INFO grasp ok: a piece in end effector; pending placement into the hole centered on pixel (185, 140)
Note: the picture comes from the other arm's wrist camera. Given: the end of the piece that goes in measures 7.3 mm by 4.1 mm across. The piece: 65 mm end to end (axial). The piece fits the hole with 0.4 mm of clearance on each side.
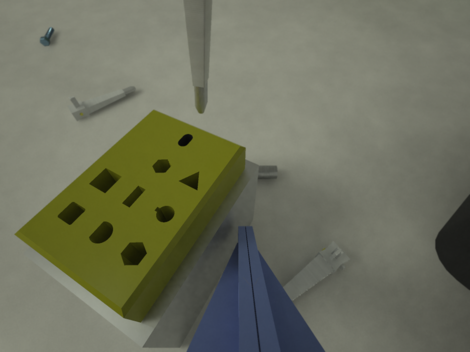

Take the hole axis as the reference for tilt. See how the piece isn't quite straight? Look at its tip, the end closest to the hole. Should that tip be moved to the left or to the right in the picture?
Right

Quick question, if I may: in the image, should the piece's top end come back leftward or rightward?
It should come back 6.3° leftward.

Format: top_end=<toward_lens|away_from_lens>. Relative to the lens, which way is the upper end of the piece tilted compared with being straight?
top_end=away_from_lens

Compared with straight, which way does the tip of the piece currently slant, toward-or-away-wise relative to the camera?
Toward the camera

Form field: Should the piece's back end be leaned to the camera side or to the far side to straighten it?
The back end should be leaned 4.0° to the camera side.

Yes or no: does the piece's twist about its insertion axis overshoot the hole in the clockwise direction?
No

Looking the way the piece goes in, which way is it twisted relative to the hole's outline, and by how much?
Counterclockwise, 21.5°

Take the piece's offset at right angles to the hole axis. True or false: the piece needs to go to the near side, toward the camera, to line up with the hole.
False

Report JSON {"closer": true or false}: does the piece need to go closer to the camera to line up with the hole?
{"closer": false}

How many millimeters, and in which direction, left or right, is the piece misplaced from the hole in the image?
9.1 mm, right

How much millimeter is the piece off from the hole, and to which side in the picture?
9.1 mm to the right
